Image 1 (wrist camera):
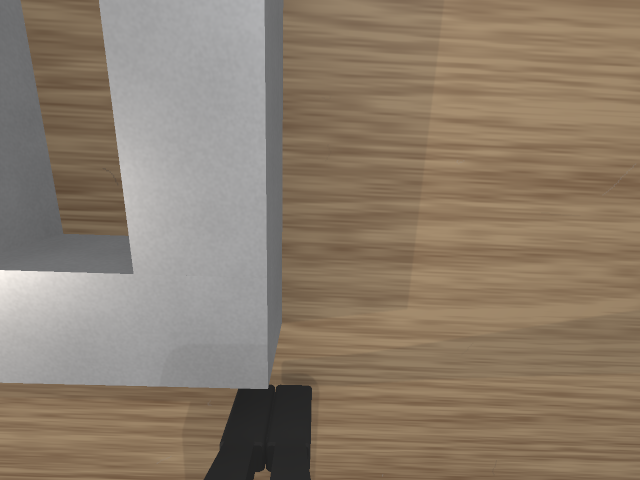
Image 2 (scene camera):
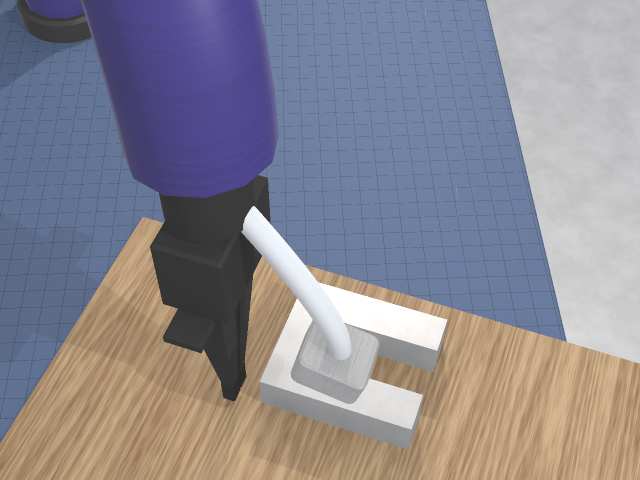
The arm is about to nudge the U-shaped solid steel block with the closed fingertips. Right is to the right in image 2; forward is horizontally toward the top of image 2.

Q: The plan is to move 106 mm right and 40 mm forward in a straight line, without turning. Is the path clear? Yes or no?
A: No
